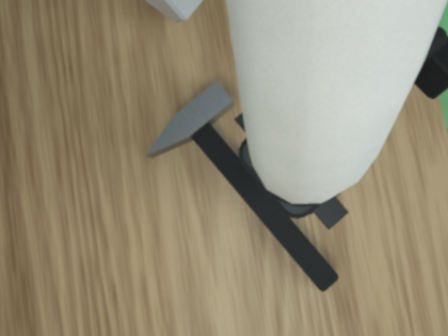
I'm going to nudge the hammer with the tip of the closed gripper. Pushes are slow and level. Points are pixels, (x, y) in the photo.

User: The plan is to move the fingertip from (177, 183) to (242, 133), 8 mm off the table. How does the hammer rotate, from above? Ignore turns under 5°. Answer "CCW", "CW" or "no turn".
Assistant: CCW
